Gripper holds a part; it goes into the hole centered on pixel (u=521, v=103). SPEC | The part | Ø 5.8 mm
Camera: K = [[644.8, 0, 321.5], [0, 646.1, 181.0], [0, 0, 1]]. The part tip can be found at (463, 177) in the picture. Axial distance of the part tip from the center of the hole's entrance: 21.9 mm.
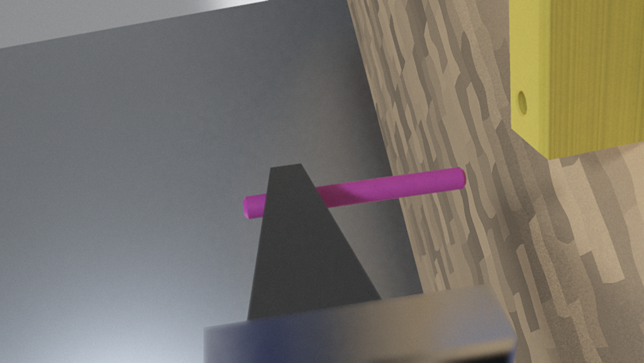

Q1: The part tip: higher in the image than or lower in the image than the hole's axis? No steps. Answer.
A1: Lower
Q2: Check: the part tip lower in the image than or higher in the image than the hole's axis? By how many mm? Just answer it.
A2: 16.3 mm lower
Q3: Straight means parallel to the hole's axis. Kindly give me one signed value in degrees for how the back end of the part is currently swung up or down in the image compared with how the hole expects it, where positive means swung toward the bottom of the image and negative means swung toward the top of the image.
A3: -3°
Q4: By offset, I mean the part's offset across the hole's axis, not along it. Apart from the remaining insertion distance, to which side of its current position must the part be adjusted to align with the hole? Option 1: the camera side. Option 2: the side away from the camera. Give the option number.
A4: 2
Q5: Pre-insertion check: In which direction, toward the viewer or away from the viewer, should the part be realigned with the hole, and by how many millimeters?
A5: Away from the viewer, 8.5 mm
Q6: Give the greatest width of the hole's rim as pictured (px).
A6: 24
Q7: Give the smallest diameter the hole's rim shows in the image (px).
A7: 9
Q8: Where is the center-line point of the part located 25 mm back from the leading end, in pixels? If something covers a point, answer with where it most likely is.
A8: (368, 190)
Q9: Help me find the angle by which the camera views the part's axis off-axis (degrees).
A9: 73
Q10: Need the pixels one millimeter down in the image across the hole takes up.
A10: 3.7
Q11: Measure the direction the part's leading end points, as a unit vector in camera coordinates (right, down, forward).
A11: [0.99, -0.14, 0.08]
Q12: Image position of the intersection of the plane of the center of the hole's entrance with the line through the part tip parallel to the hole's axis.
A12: (545, 161)
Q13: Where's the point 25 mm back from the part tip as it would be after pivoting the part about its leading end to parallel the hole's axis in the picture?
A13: (369, 196)
